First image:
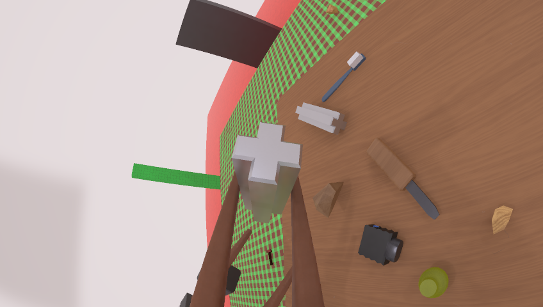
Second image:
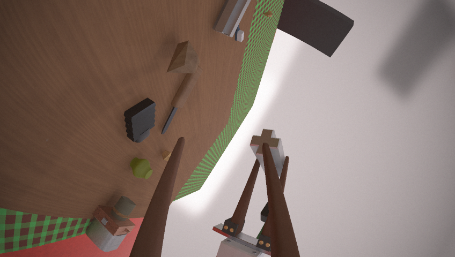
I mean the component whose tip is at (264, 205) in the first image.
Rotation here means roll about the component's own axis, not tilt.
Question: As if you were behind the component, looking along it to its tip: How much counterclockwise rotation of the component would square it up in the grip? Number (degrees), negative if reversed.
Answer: 5.2
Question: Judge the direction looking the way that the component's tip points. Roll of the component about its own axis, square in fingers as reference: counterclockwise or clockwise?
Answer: clockwise
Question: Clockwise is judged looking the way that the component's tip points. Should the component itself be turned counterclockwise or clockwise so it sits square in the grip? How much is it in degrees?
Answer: 5.2 deg counterclockwise
